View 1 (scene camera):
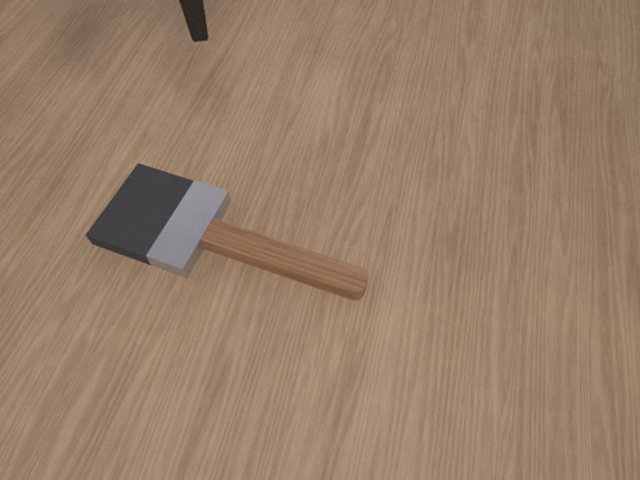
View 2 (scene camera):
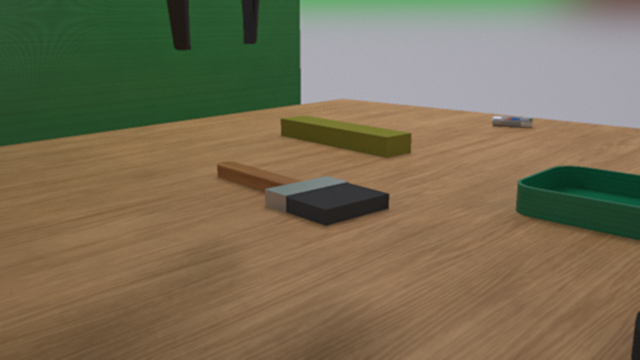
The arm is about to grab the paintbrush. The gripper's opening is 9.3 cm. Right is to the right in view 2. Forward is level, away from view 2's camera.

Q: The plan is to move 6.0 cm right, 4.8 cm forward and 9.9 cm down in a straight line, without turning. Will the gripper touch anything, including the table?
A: No.
